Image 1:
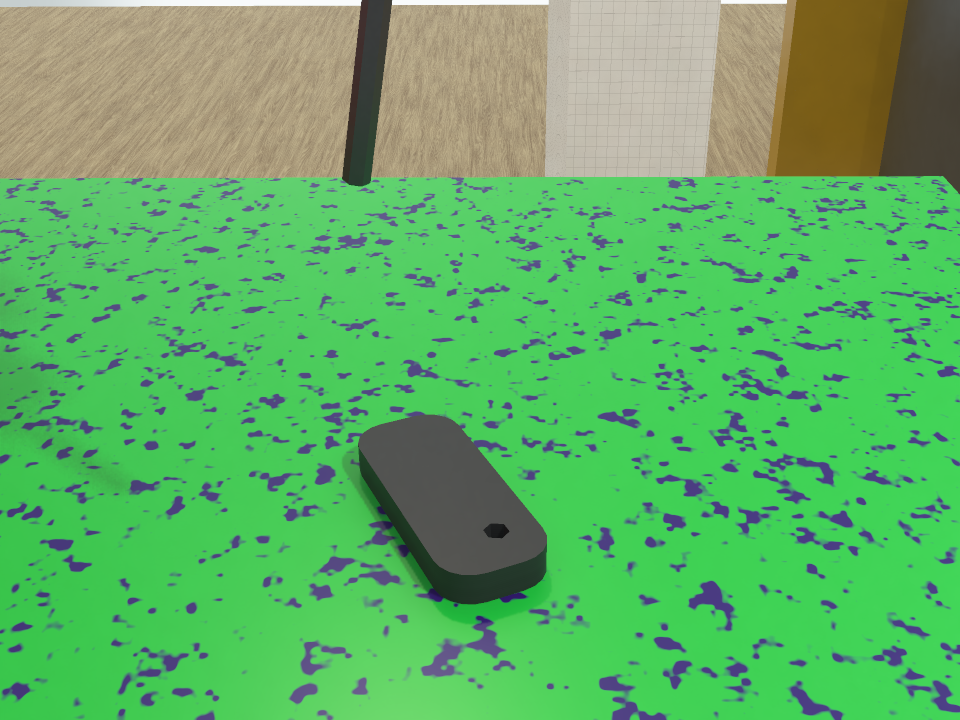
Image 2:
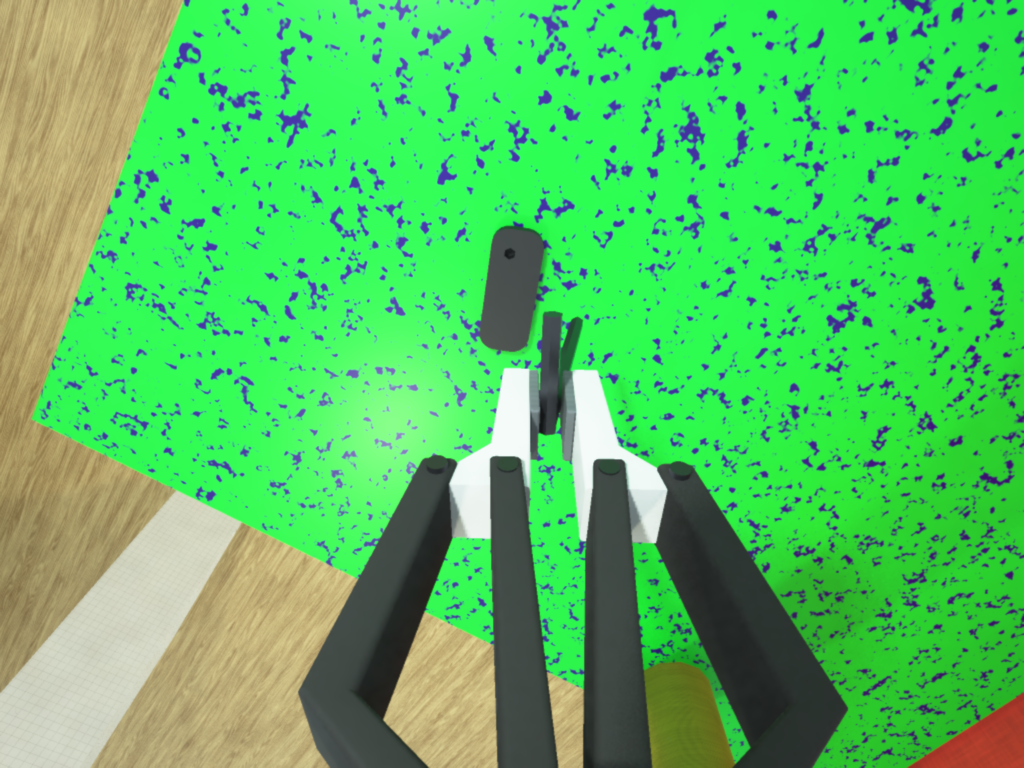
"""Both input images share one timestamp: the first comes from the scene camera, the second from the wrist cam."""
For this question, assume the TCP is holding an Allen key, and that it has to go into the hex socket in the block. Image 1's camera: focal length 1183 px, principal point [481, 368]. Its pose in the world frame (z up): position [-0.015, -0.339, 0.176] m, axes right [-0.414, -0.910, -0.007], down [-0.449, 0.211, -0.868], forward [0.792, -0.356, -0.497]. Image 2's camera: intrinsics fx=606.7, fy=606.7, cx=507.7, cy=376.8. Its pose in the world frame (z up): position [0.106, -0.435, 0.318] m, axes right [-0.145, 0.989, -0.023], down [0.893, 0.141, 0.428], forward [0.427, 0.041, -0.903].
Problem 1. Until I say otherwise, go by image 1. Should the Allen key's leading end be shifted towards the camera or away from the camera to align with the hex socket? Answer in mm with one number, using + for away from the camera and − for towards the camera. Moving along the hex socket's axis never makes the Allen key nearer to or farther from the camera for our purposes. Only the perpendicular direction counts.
10
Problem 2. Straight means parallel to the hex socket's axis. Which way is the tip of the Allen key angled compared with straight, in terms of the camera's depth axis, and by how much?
Toward the camera, 3.3°
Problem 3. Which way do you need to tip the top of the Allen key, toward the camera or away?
toward
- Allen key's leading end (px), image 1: [356, 182]
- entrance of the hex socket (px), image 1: [496, 530]
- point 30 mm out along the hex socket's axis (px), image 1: [496, 420]
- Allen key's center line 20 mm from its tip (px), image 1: [368, 74]
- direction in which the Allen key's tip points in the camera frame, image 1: [-0.16, 0.89, 0.43]
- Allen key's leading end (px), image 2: [577, 322]
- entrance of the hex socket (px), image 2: [509, 253]
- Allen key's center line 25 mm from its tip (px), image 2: [570, 344]
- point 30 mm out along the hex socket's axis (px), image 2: [508, 269]
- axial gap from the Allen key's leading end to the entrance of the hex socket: 89 mm
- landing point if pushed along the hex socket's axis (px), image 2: [563, 262]
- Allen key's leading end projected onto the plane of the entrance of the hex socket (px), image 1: [380, 562]
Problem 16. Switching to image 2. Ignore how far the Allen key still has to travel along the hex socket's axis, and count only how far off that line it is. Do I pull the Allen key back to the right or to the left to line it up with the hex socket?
left
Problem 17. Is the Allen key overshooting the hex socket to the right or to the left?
right
